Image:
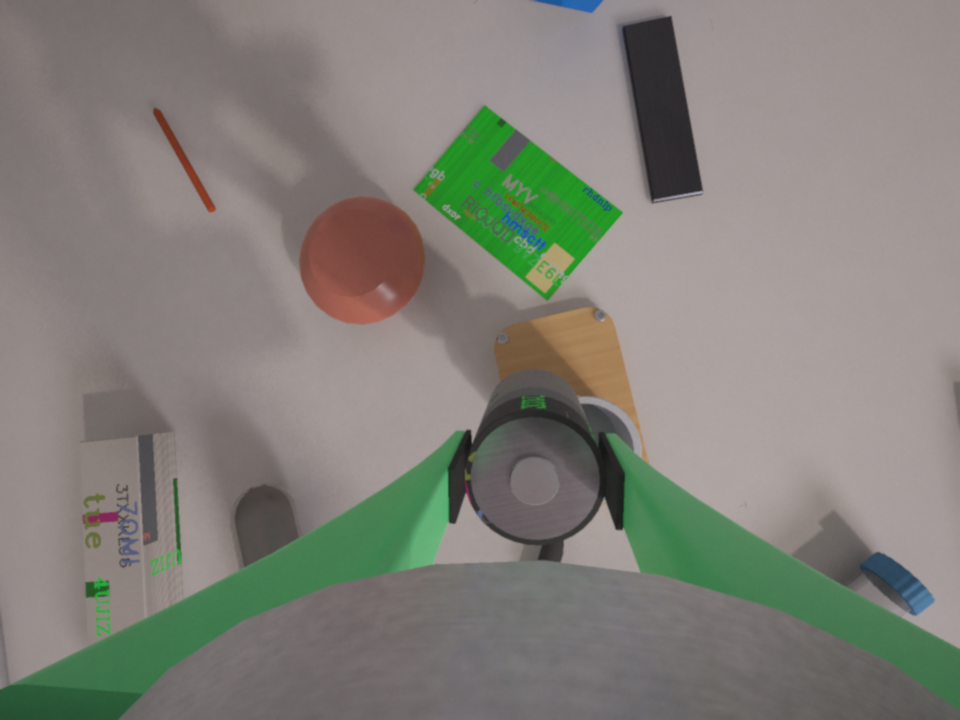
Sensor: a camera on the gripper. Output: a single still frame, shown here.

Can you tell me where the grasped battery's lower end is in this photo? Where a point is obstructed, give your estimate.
(533, 414)

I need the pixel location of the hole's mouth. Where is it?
(585, 450)

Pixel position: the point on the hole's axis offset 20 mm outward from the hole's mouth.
(591, 457)

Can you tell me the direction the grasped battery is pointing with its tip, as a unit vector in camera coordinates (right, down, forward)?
[0.11, -0.14, 0.98]

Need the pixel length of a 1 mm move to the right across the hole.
2.8

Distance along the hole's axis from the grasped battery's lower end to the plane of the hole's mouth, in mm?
Hard to tell when looking along the axis: about 0 to 13 mm. A look from the side would help.

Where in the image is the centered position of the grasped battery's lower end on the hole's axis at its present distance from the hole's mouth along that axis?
(587, 452)

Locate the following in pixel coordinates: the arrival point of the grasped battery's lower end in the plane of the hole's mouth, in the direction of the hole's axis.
(533, 414)

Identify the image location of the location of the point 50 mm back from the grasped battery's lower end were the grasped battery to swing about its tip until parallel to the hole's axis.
(532, 423)

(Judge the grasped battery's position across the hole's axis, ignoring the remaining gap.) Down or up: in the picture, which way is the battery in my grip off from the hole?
up

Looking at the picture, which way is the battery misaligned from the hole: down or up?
Up

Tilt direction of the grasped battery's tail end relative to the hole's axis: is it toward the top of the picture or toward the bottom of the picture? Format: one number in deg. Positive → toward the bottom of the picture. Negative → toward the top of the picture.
12

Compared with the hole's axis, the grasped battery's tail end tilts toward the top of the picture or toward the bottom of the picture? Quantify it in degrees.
down, 12°

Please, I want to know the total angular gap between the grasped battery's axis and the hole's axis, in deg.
12°
